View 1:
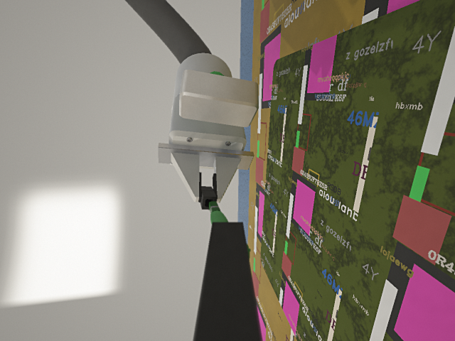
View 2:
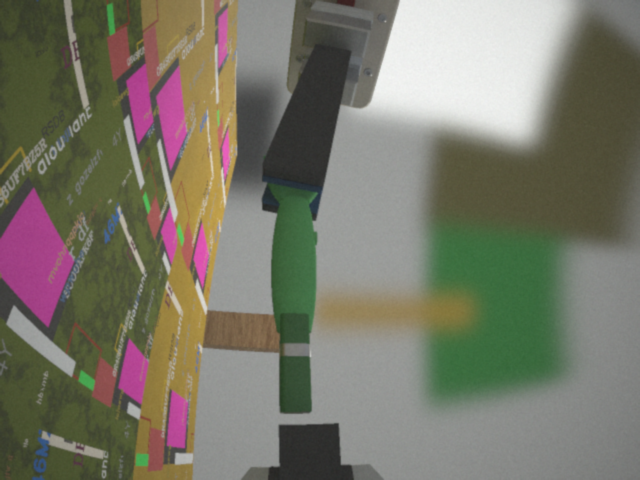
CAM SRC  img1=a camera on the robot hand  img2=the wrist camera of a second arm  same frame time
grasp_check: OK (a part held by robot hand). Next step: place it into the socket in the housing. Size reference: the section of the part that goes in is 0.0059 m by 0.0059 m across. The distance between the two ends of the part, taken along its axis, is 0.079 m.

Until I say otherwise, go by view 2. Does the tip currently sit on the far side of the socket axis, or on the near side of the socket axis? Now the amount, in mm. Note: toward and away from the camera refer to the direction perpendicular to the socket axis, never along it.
0.6 mm to the far side
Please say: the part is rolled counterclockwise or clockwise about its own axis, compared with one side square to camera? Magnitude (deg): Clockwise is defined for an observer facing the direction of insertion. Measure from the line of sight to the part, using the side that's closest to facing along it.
4° counterclockwise
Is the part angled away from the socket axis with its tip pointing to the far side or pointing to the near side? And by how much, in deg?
0°
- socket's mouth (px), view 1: (209,203)
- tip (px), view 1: (212,205)
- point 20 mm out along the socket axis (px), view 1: (212,212)
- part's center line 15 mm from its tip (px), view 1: (215,212)
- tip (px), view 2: (295,412)
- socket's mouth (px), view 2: (308,425)
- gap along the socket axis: 2.5 mm
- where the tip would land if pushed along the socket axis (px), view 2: (295,425)
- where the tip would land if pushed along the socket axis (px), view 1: (212,204)
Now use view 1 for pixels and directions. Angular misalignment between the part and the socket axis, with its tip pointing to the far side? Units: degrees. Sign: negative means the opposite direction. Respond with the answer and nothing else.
0
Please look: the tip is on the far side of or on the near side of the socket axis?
far side
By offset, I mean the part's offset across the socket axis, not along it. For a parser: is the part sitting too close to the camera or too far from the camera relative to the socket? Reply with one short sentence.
It is too far from the camera.
